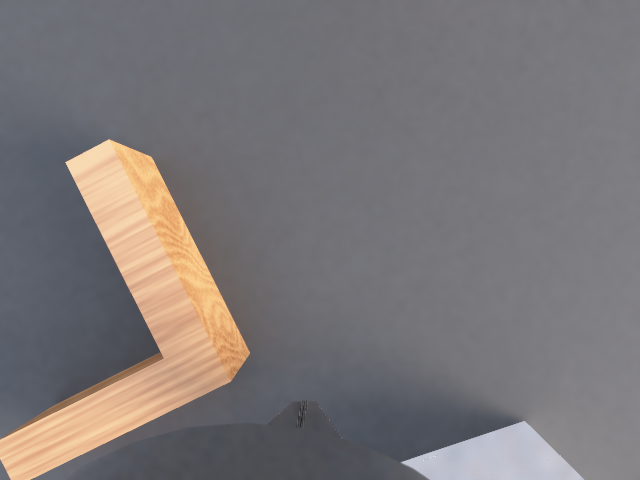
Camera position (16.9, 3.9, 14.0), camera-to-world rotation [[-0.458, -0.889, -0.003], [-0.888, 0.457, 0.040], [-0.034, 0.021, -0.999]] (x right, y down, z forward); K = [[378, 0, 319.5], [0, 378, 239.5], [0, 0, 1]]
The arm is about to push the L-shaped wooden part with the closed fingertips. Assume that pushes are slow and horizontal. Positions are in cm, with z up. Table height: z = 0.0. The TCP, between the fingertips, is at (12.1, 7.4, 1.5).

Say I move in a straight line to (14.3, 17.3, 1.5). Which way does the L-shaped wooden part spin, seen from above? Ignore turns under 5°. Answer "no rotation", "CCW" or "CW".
no rotation

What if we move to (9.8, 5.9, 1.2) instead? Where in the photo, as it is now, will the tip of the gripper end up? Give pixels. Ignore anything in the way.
(376, 443)
